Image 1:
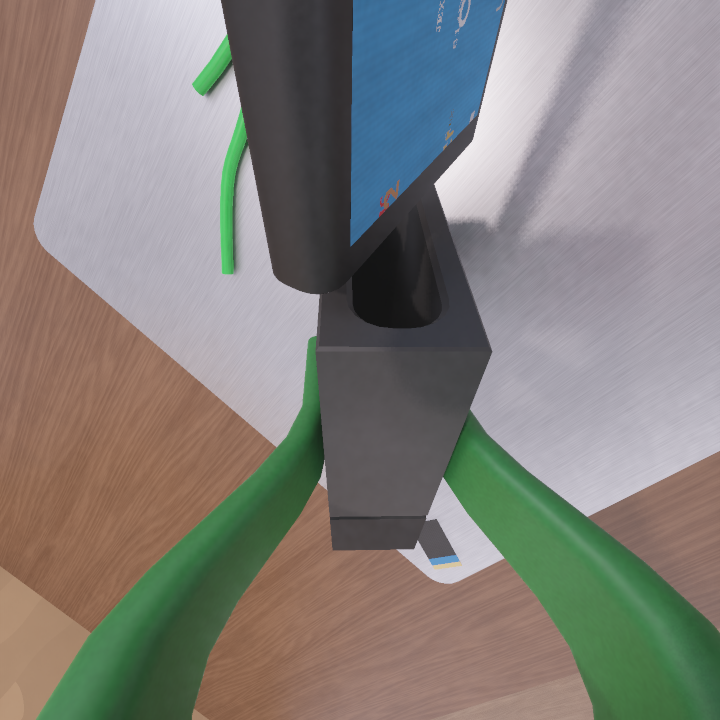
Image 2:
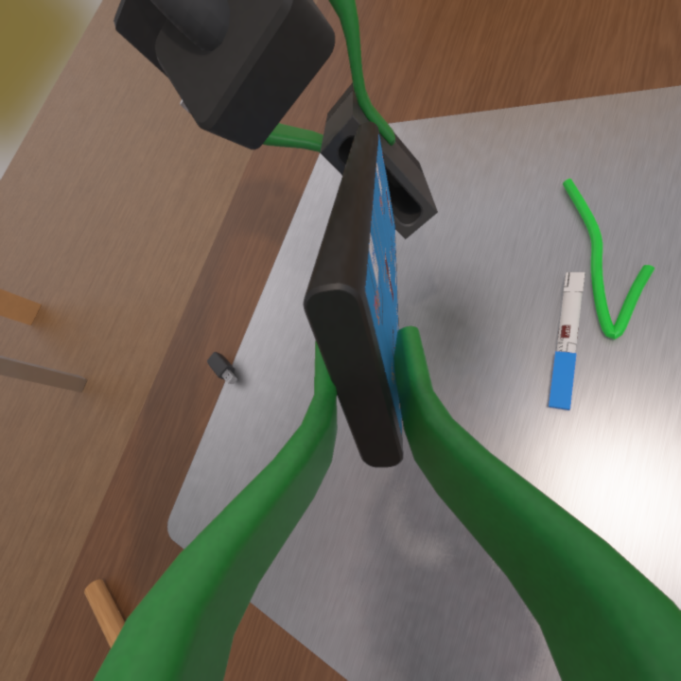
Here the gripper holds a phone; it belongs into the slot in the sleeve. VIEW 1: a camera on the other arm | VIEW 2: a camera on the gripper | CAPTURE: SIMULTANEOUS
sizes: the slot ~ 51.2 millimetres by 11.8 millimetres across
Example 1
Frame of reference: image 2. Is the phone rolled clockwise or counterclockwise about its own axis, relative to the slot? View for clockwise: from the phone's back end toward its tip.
clockwise
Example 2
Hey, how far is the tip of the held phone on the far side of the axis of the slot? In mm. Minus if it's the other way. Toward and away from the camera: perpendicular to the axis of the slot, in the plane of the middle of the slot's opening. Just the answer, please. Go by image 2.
-3.5
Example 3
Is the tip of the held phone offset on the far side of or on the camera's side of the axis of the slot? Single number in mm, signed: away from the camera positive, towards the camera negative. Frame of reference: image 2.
-3.5
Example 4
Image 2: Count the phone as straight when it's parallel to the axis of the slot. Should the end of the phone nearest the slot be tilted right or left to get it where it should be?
left
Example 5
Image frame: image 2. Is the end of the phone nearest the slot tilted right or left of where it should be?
right
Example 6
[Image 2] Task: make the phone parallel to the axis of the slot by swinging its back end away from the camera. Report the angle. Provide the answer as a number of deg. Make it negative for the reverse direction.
5
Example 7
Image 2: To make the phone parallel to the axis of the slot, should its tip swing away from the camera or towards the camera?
towards
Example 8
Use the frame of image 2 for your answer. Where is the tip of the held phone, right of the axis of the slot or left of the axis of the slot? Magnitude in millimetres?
2.1 mm left
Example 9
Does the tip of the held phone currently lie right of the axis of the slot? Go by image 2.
no
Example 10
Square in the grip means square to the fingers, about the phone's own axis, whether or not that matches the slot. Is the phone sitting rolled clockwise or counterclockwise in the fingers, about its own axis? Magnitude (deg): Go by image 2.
14° counterclockwise
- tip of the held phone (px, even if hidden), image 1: (390, 193)
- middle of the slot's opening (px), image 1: (386, 220)
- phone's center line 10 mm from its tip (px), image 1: (397, 117)
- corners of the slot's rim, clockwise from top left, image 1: (349, 159), (406, 160), (449, 323), (353, 323)
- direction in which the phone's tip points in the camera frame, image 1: [-0.02, 0.58, 0.81]
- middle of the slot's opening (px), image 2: (382, 184)
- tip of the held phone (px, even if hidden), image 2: (377, 183)
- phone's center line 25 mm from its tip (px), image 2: (375, 202)
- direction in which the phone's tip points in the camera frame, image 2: [0.10, -0.65, 0.75]
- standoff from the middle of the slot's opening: 6.3 mm
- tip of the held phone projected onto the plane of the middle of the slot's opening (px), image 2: (376, 177)
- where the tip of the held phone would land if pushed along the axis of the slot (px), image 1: (387, 233)
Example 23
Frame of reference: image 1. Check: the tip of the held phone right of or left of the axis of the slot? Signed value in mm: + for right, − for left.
0.2
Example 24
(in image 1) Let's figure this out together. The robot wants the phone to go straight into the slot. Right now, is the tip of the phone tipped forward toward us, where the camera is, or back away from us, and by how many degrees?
Back away from us, 6 degrees.
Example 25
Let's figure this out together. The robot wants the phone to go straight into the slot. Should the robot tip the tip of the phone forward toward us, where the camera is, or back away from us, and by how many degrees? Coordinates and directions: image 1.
Forward toward us, 6 degrees.
